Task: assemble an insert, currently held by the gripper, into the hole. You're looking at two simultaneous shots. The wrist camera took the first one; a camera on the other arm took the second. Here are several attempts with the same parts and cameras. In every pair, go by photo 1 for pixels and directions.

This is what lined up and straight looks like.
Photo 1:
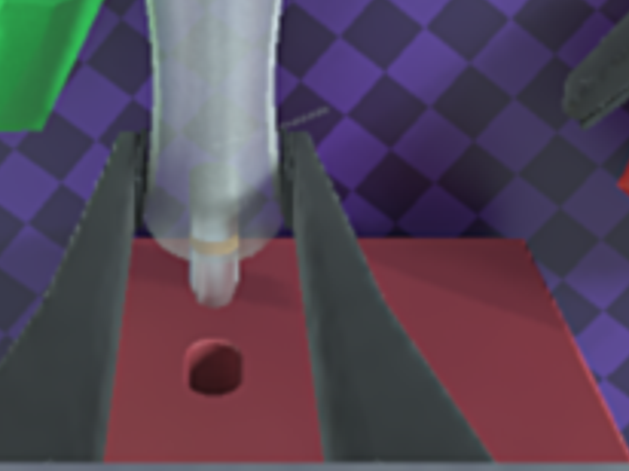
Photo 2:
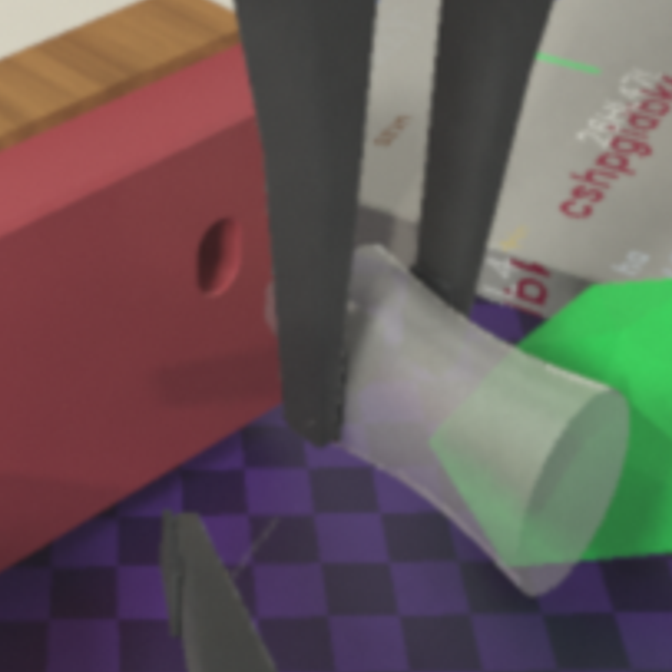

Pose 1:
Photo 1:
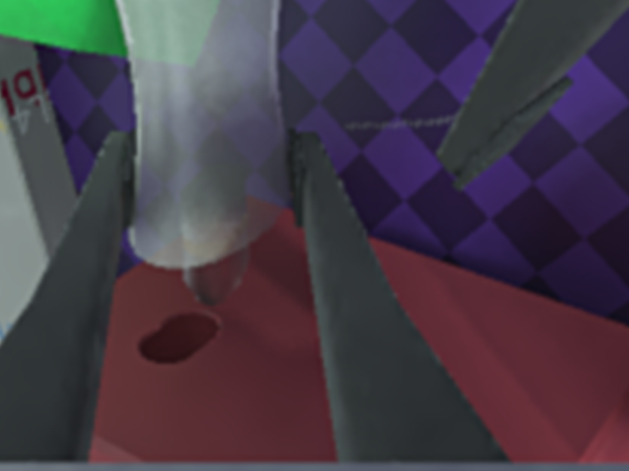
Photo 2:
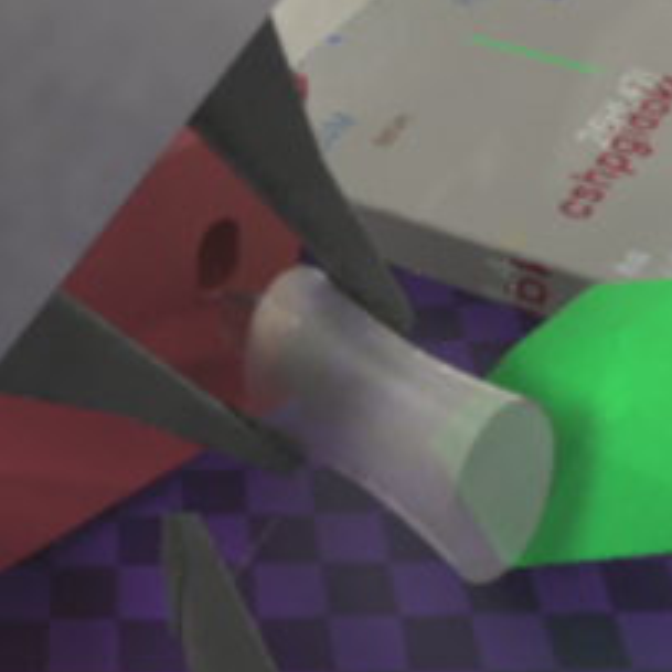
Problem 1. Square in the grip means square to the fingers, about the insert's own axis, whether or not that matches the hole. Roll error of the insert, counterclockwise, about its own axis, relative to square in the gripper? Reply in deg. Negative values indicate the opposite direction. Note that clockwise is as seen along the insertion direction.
-26

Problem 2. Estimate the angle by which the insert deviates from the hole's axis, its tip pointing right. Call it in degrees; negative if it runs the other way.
1

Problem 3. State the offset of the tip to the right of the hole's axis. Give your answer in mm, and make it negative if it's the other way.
5

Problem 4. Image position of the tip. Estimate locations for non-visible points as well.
(218, 287)

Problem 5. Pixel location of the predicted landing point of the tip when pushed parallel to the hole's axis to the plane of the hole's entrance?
(219, 306)

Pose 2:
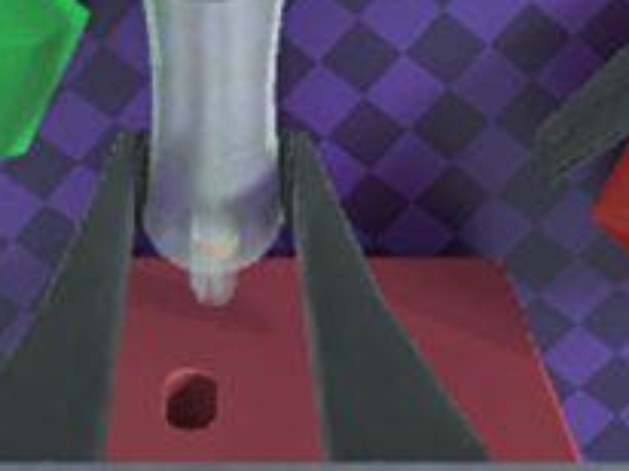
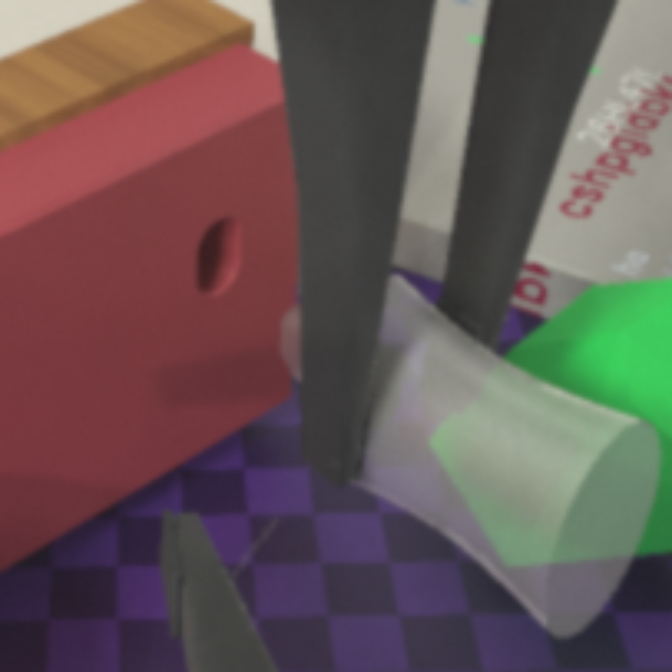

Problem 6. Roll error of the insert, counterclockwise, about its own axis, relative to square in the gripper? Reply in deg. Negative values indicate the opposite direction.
-1

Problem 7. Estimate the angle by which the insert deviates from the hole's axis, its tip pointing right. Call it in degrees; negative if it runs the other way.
0

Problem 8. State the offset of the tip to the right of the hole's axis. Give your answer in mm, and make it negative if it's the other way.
3

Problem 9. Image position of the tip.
(213, 286)

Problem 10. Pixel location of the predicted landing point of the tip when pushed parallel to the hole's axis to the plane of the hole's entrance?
(213, 397)
